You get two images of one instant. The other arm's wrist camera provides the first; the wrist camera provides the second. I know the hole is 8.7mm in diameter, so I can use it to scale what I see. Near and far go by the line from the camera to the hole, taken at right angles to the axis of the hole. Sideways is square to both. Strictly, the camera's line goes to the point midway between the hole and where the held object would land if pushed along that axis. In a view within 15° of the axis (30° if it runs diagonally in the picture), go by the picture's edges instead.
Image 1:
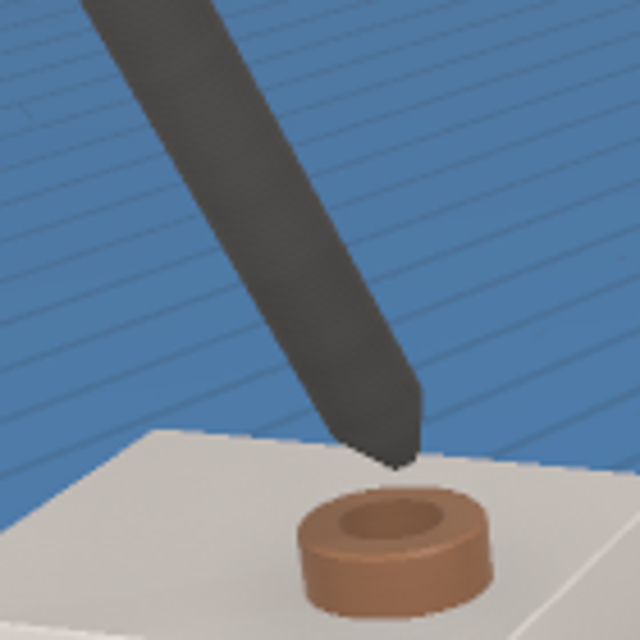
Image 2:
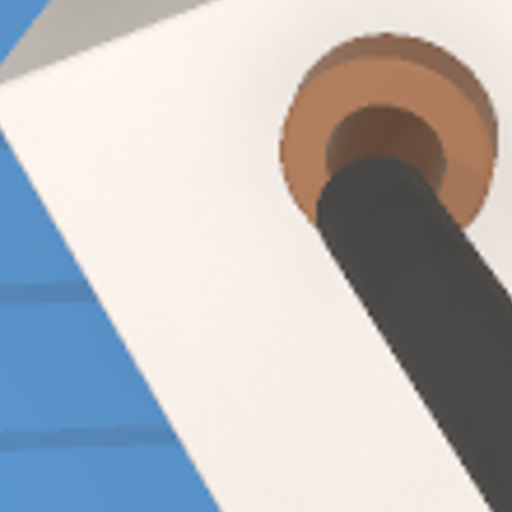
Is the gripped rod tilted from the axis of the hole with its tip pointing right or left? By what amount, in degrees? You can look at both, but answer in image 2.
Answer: 23 degrees left

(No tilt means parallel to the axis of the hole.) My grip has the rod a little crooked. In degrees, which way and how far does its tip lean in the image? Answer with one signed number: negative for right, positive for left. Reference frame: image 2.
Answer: 23°

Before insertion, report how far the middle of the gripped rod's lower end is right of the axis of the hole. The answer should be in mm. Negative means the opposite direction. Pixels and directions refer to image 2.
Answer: -1.7
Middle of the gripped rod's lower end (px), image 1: [403, 457]
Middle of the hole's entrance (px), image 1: [391, 519]
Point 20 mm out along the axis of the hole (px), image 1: [361, 279]
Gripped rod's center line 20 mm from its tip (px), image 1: [289, 256]
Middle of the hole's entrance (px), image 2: [386, 161]
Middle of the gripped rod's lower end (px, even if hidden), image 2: [354, 181]
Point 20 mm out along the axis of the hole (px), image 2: [349, 276]
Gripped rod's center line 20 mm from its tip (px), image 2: [439, 307]
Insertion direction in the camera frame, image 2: [-0.01, -0.52, 0.86]
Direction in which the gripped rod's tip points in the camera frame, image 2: [-0.40, -0.52, 0.75]
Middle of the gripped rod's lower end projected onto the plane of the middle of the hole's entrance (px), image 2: [363, 156]
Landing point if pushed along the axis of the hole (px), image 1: [409, 514]

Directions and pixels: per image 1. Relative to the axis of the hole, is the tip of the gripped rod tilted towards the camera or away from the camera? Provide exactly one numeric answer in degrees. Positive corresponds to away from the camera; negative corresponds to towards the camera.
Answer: 13

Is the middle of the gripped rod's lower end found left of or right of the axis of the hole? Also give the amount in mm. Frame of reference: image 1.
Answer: 1.5 mm right

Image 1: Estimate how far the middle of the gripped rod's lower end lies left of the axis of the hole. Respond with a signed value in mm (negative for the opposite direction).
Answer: -1.5
